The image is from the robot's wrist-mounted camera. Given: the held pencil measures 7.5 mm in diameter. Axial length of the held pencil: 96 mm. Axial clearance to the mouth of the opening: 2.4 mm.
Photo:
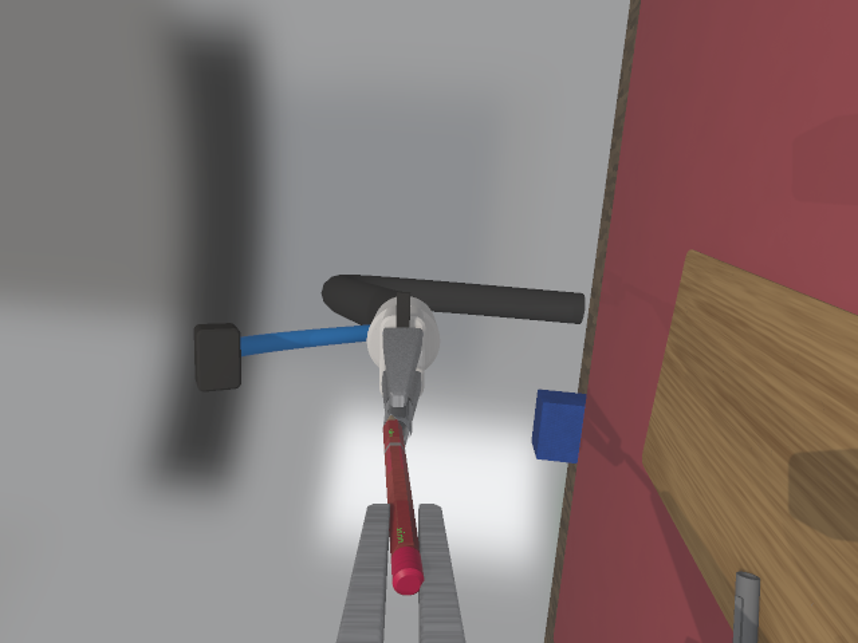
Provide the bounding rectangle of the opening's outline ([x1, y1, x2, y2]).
[387, 420, 407, 439]

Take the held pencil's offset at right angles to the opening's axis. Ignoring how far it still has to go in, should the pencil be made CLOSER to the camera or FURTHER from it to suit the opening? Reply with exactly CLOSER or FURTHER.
FURTHER

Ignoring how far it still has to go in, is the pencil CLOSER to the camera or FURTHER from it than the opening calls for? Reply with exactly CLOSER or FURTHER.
CLOSER

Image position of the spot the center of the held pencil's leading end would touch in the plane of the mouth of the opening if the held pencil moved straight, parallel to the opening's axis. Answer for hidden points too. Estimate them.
(391, 412)

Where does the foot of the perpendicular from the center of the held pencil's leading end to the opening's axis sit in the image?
(397, 432)

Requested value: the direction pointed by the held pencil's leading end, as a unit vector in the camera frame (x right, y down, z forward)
[-0.11, -0.23, 0.97]

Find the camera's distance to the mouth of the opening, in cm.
21.9 cm

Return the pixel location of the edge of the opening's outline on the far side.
(396, 439)

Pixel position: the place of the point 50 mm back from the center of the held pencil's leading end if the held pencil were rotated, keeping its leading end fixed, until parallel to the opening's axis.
(384, 479)

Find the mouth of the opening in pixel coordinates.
(397, 430)

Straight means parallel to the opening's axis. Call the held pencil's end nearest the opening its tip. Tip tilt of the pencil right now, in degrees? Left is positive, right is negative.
+5°

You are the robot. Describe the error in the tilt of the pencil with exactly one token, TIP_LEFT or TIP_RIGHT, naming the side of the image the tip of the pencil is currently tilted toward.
TIP_LEFT

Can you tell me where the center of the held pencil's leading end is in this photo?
(391, 414)
